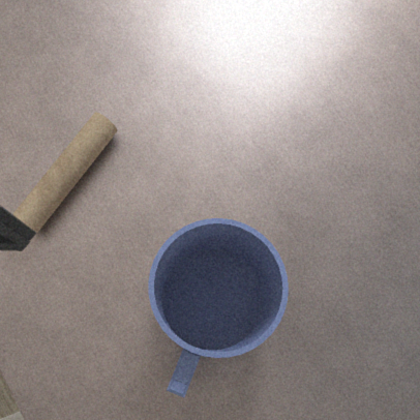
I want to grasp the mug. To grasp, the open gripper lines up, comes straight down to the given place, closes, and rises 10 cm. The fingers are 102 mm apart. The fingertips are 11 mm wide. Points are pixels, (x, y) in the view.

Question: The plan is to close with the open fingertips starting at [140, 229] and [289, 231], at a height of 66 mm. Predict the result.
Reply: It slips out as the fingers close.
